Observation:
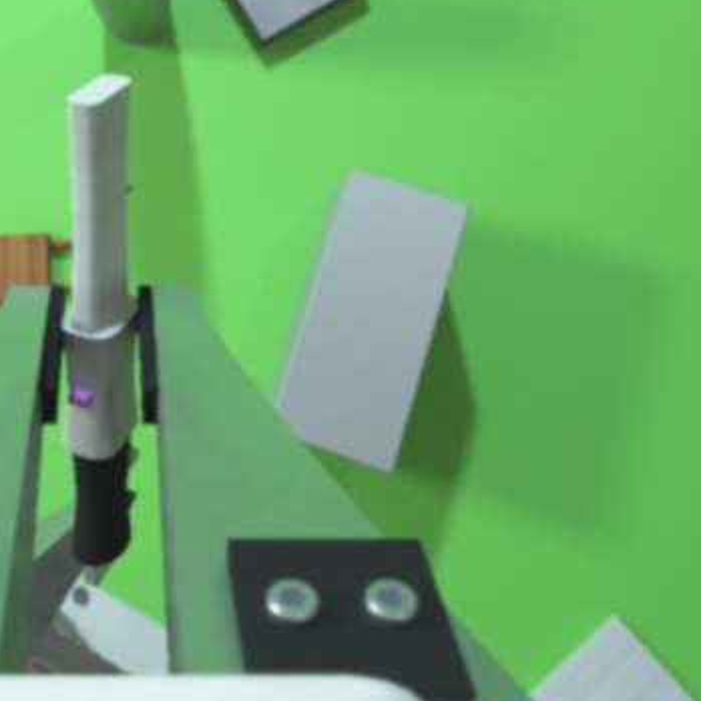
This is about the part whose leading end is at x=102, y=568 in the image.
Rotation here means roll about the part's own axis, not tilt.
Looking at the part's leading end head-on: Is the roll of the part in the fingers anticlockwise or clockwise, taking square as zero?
anticlockwise
